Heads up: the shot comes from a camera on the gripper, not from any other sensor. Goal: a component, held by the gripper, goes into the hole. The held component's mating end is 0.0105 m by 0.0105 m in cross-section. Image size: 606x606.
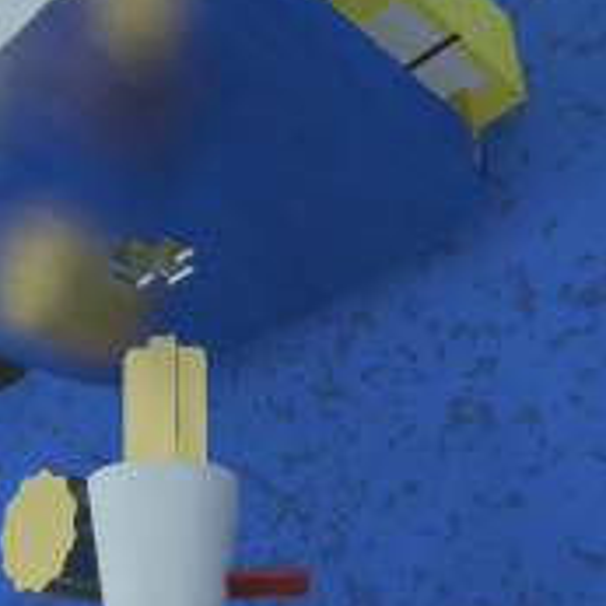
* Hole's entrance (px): (152, 263)
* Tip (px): (166, 353)
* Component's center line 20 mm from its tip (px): (166, 494)
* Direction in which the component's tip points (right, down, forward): [0.00, -0.95, 0.32]
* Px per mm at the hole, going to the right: 6.3
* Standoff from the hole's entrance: 26 mm
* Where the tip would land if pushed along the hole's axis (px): (153, 187)

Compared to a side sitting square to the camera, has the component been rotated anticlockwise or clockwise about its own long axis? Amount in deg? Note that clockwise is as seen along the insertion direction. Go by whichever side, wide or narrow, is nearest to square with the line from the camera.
5.3 degrees anticlockwise

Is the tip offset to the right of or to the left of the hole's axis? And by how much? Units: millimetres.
1 mm right

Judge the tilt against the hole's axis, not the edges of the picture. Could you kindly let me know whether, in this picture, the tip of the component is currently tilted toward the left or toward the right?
The tip is tilted toward the right.

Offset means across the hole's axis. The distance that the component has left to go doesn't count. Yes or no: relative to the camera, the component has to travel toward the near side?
No

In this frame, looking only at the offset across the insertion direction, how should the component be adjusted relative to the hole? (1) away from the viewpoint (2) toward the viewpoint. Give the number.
1
